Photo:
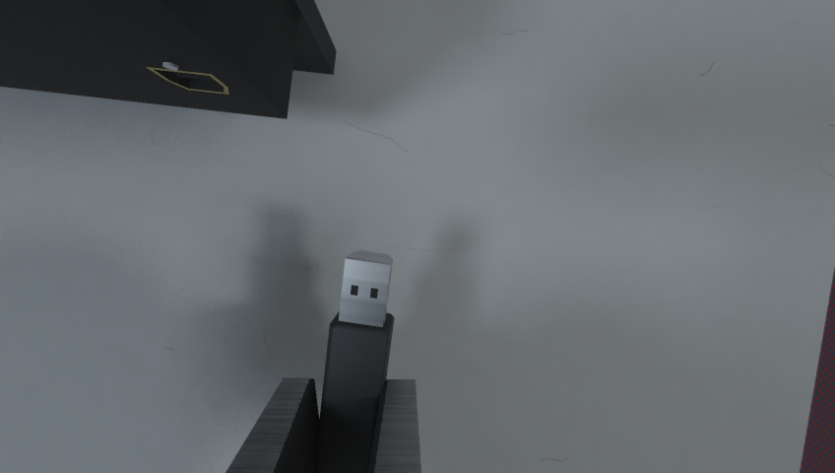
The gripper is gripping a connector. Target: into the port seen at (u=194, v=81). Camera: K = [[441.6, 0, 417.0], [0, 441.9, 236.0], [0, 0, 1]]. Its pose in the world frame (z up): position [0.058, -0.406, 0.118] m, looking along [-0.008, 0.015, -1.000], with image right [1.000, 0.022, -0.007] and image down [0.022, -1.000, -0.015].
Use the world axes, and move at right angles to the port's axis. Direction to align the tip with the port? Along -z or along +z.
+z
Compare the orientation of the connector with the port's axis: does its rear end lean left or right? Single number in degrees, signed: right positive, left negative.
2
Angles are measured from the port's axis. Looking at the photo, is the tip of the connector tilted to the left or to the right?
To the left.
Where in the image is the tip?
(371, 256)
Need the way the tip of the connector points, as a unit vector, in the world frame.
[0.11, 0.98, 0.19]
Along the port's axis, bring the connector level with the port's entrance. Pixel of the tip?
(387, 119)
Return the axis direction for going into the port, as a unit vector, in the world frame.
[0.09, 1.00, 0.00]
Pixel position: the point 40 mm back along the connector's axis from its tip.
(347, 452)
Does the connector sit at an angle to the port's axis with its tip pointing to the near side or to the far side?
Near side
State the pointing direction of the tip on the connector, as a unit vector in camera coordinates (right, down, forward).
[0.14, -0.98, -0.17]
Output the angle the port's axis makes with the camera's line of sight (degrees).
75°
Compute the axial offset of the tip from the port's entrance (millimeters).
25.1 mm
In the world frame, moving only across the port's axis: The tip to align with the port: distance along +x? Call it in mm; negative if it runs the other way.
-30.6
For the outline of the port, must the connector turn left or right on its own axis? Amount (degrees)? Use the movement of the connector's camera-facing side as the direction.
Right, 1°
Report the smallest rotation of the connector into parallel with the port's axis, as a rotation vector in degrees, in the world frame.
[-11, 1, 1]
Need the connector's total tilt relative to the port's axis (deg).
11°
